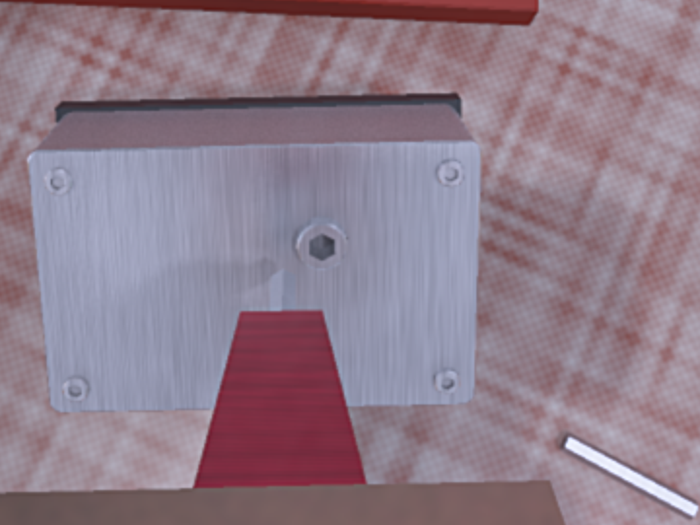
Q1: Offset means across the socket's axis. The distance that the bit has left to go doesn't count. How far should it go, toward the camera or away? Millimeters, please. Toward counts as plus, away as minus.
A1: +3.1 mm
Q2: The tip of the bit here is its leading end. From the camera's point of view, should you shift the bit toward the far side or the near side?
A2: The near side
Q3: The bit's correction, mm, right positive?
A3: 6.8 mm
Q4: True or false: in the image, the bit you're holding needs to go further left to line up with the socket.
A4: False
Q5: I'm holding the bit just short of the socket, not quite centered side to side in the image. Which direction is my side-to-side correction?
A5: Rightward.
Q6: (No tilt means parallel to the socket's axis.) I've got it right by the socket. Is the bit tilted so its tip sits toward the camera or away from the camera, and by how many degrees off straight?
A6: Tip away from the camera, 3°
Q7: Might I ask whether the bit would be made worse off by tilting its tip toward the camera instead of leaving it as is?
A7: No
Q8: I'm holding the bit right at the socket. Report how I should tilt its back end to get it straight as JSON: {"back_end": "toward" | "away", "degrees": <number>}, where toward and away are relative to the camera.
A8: {"back_end": "away", "degrees": 3}
